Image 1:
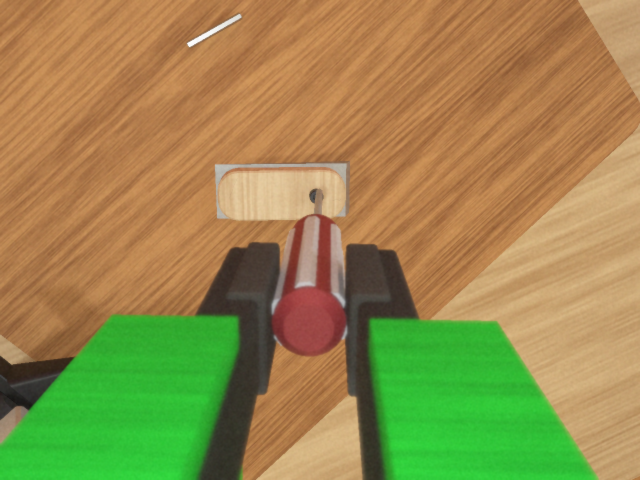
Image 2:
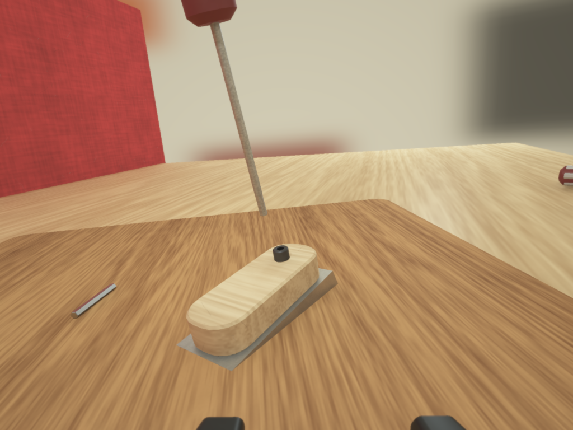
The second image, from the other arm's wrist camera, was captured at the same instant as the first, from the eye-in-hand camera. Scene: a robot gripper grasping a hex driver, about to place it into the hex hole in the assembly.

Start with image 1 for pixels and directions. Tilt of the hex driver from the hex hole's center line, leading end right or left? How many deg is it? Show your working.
Leading end at (319, 191)
50 mm back along its center line: (317, 217)
If it were straight, that would be at (330, 215)
The difference has a component of 13.4 px left
At about 2.41 px/mm, that's 13.4 / 2.41 = 5.6 mm
Its back end leans asin(5.6 / 50) = 6° that way, so its leading end points right
So: Right, 6°

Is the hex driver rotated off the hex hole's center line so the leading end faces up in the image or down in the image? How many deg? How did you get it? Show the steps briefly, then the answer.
Leading end at (319, 191)
50 mm back along its center line: (317, 217)
If it were straight, that would be at (330, 215)
The difference has a component of 2.0 px down in the image
At about 2.36 px/mm, that's 2.0 / 2.36 = 0.8 mm
Its back end leans asin(0.8 / 50) = 1° that way, so its leading end points up in the image
So: Up, 1°

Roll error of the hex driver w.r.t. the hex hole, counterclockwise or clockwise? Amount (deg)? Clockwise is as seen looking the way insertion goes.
Hard to tell from this view: somewhere between 31° clockwise and 6° counterclockwise. A closer look or another angle would help.

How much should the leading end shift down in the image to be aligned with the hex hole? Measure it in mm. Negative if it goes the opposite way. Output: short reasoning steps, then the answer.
Leading end at (319, 191), hex hole at (316, 197)
Gap along the axis ≈ 15.8 mm
Pushed straight in, it lands at (316, 185)
Its miss has a component of 11.3 px up in the image
Scale that way ≈ 1.89 px/mm
Offset = 11.3 / 1.89 = 6.0 mm
So: 6.0
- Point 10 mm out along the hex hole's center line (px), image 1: (318, 201)
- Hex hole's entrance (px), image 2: (280, 248)
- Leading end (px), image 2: (263, 214)
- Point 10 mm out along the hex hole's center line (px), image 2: (276, 228)
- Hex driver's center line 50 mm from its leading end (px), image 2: (234, 100)
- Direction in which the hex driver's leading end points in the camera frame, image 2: [0.20, 0.88, 0.43]
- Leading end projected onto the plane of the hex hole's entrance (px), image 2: (269, 246)

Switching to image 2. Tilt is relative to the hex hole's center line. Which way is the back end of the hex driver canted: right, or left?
It's canted left.

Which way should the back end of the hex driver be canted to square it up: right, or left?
It should be canted right.
